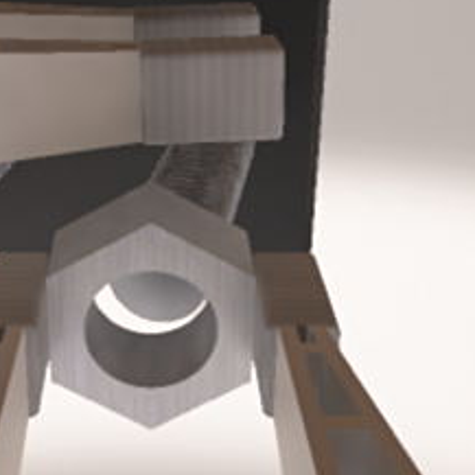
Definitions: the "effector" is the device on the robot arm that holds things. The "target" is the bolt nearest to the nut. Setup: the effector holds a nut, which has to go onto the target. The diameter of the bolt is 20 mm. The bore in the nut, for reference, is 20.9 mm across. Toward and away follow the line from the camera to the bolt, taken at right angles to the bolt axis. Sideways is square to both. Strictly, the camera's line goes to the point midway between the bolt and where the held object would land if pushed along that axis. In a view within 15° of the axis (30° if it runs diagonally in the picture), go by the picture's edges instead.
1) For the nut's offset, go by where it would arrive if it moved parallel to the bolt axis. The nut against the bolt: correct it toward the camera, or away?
away
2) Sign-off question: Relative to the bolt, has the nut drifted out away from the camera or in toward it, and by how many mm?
In toward the camera, 4.4 mm
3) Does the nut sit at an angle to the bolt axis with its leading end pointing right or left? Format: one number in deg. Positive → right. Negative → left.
-11
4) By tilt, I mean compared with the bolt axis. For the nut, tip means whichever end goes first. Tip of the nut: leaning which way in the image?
Left
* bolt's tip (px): [157, 277]
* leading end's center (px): [151, 279]
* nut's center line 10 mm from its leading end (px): [151, 308]
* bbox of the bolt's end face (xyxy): [109, 232, 206, 321]
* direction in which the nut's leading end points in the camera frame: [0.00, -0.36, 0.93]
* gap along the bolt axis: 9.3 mm
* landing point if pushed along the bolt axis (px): [161, 256]
